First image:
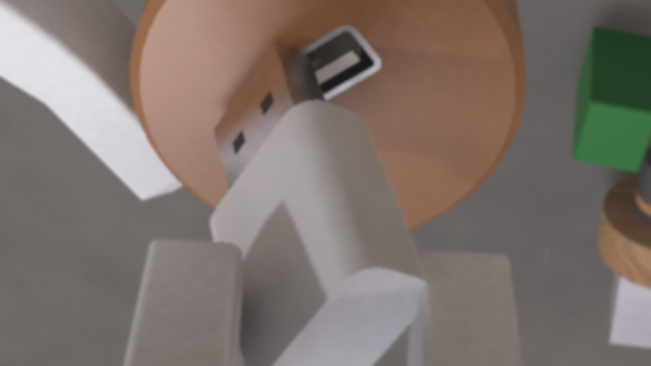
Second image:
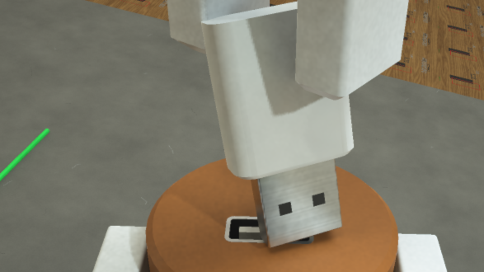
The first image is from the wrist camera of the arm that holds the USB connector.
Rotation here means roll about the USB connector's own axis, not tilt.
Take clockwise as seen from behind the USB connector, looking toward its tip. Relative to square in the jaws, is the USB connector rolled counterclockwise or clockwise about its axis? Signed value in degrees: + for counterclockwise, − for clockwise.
-32

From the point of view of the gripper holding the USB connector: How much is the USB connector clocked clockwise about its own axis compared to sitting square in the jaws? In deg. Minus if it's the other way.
+32

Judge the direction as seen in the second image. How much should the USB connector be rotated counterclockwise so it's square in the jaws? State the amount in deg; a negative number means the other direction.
+32

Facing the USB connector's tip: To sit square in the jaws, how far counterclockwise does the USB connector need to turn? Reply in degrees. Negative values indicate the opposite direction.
-32
